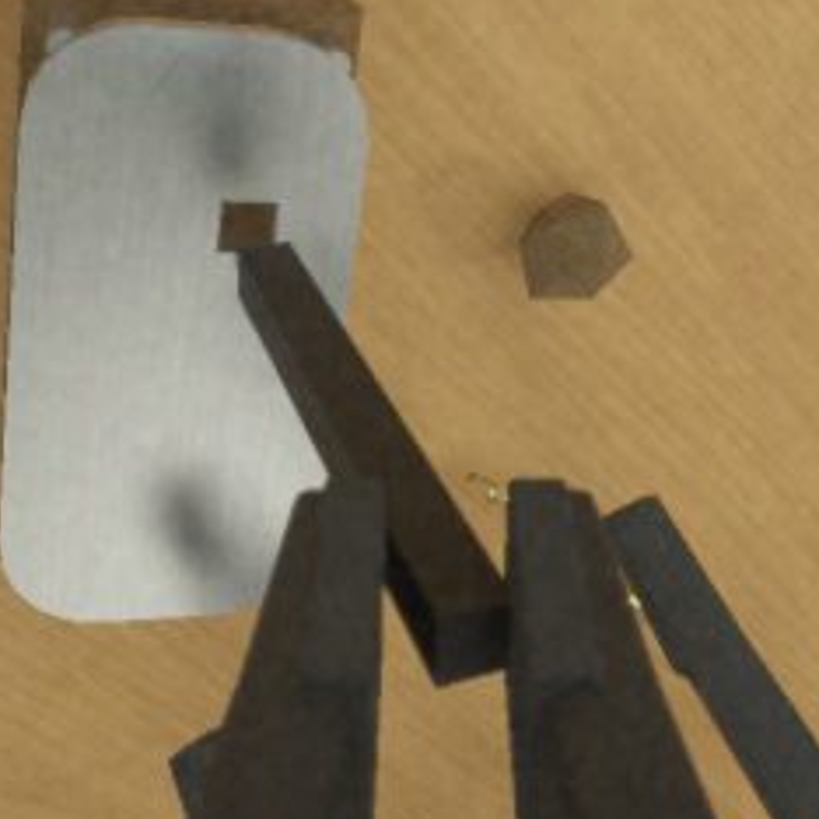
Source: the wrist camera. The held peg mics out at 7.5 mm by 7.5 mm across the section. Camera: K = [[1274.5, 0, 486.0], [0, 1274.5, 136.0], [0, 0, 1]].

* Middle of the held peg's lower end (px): [263, 269]
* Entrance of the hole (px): [247, 228]
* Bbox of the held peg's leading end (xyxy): [236, 241, 290, 296]
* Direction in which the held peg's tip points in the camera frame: [-0.39, -0.33, 0.86]
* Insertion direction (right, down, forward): [-0.29, -0.30, 0.91]
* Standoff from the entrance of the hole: 0.0224 m
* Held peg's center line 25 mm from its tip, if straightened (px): [289, 349]
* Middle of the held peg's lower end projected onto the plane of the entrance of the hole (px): [245, 212]

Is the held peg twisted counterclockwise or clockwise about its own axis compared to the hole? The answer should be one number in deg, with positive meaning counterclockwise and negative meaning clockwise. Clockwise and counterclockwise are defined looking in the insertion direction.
7

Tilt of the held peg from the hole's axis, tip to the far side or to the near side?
Near side

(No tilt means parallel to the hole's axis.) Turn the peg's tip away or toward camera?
away

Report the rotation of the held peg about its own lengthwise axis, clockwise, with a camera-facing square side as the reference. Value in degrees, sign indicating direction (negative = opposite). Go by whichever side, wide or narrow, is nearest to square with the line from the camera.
25

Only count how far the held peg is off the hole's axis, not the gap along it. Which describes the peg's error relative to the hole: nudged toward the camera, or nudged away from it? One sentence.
It's nudged toward the camera.

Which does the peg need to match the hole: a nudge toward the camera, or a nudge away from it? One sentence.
It needs a nudge away from the camera.
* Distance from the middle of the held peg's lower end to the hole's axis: 0.0028 m
